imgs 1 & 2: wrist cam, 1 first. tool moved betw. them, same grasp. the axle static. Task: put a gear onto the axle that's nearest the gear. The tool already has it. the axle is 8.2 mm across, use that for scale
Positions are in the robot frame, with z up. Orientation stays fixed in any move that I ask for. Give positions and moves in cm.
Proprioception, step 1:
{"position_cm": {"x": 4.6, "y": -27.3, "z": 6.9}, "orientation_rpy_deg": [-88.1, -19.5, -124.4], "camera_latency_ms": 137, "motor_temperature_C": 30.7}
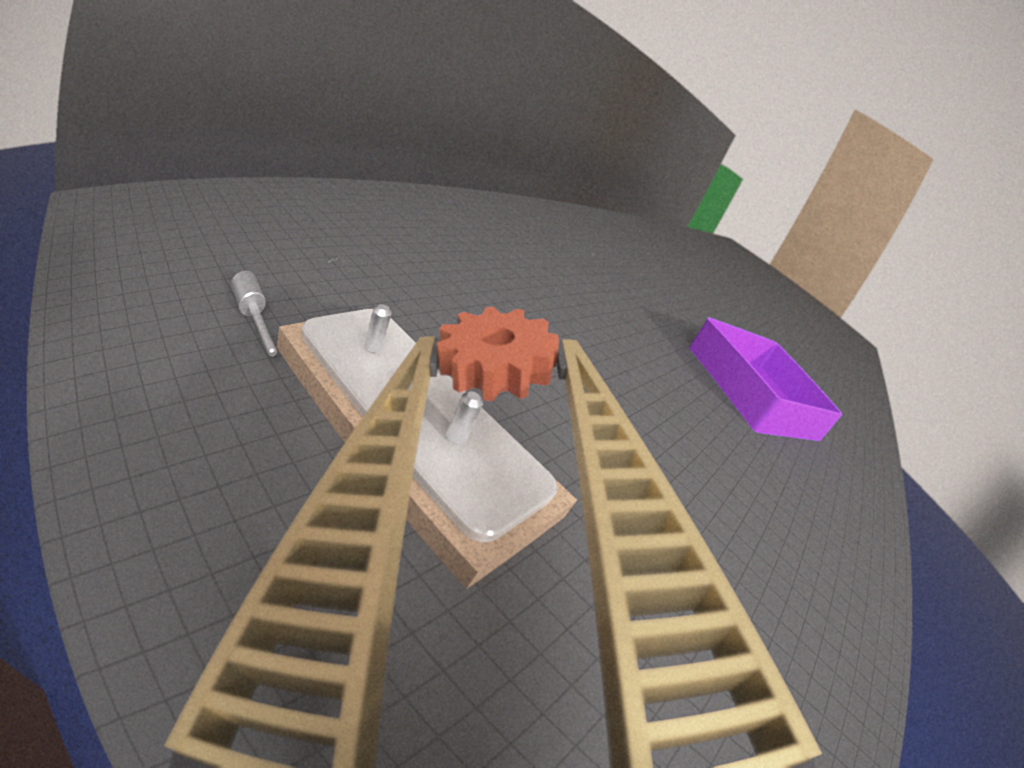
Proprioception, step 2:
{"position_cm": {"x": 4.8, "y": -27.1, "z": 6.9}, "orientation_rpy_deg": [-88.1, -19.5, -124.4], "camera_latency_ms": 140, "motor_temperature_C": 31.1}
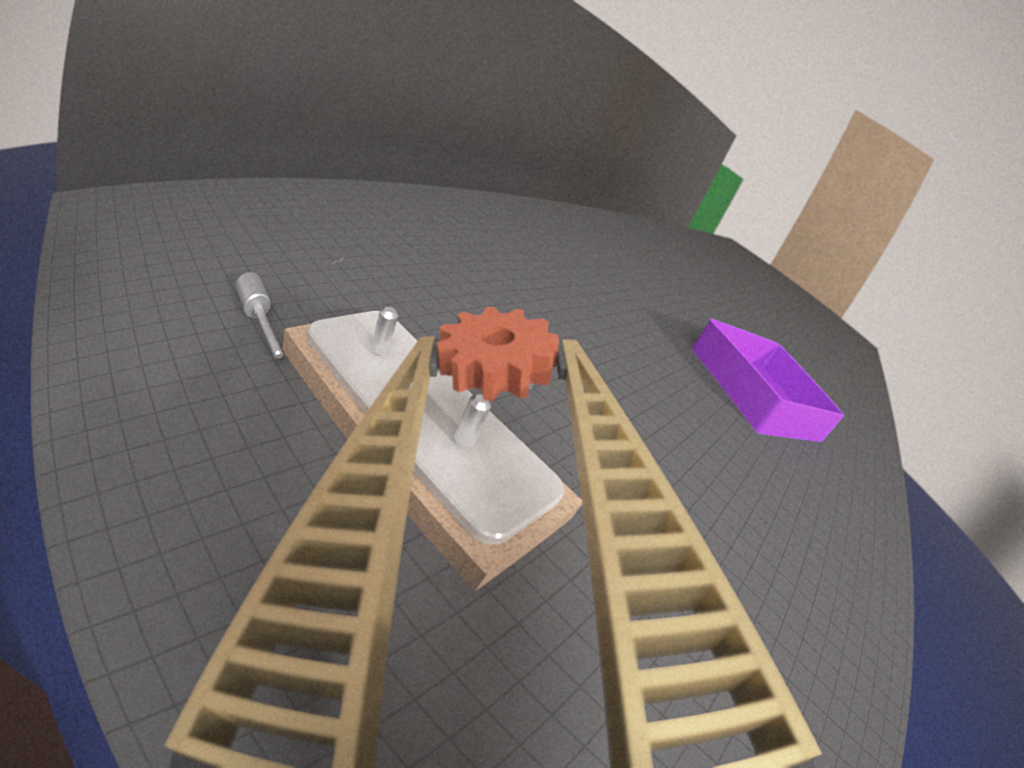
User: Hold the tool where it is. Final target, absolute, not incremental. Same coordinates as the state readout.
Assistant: {"x": 4.8, "y": -27.1, "z": 6.9}
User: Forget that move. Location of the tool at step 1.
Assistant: {"x": 4.6, "y": -27.3, "z": 6.9}
